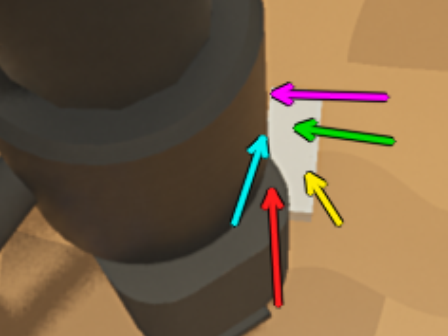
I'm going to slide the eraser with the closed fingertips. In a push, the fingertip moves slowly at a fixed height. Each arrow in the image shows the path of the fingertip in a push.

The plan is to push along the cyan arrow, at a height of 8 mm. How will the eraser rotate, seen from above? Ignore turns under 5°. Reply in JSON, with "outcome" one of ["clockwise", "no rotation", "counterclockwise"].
{"outcome": "no rotation"}
